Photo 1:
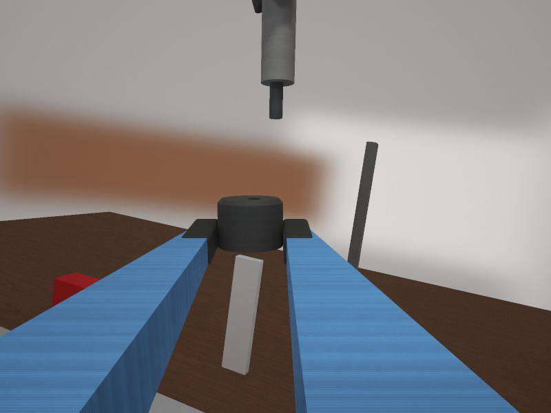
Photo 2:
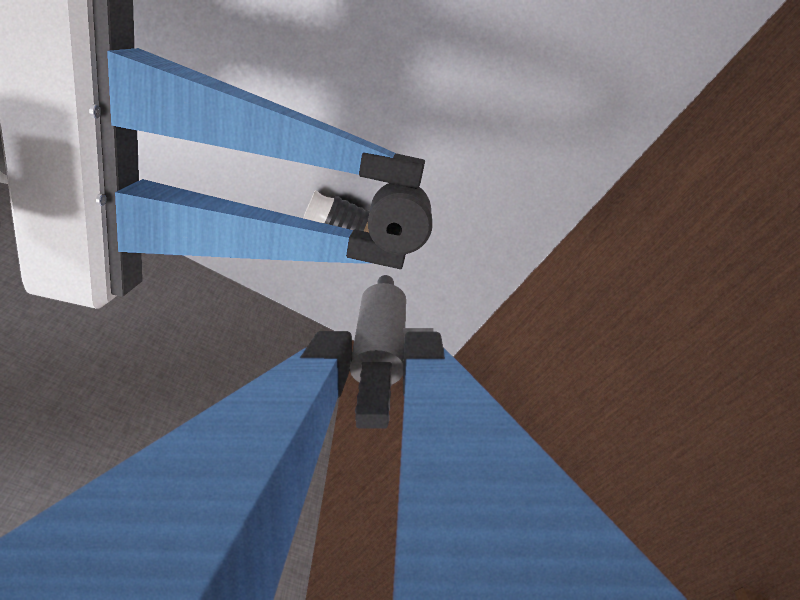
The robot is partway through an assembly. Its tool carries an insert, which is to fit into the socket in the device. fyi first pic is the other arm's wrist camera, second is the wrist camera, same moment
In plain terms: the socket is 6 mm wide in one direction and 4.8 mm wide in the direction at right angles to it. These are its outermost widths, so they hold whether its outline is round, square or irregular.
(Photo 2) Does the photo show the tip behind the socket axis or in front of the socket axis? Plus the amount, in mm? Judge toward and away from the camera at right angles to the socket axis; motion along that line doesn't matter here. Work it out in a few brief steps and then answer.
Photo 2: tip at (385, 282), socket at (394, 230)
Photo 1: tip at (276, 118), socket at (255, 198)
Let g be the gap along the axis, d the offset away from photo 2's camera, and s the offset to the right in photo 2
s ≈ -1.3 mm
In photo 2 it looks 17.4 mm out along the axis: 0.35 g + 0.94 d + 0.01 s = 17.4
In photo 1 it looks 28.4 mm out along the axis: 0.99 g + 0.1 s = 28.4
Solving: g = 28.8 mm, d = 7.8 mm
=> 7.8 mm behind
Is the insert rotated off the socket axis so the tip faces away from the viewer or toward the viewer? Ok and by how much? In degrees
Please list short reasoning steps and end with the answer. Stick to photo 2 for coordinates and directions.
If it were straight, the insert would be seen about 26° from end-on
It's seen about 27° from end-on
Its tail end leans 27 - 26 = 1° away from the viewer, so its tip points toward the viewer
=> 1 degree toward
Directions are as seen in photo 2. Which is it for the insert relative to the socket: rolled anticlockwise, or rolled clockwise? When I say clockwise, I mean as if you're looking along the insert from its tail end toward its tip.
Anticlockwise
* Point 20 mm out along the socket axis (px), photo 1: (255, 143)
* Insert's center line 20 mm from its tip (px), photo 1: (278, 60)
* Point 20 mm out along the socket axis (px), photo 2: (392, 251)
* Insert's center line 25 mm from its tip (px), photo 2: (381, 320)
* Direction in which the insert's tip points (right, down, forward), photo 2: [0.02, -0.48, 0.87]
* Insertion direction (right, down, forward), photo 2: [0.02, -0.47, 0.88]
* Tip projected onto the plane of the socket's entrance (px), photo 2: (388, 248)
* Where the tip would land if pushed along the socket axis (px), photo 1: (276, 198)
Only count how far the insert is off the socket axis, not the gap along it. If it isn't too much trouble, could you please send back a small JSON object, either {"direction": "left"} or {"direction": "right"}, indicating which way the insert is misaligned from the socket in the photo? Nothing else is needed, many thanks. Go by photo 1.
{"direction": "right"}
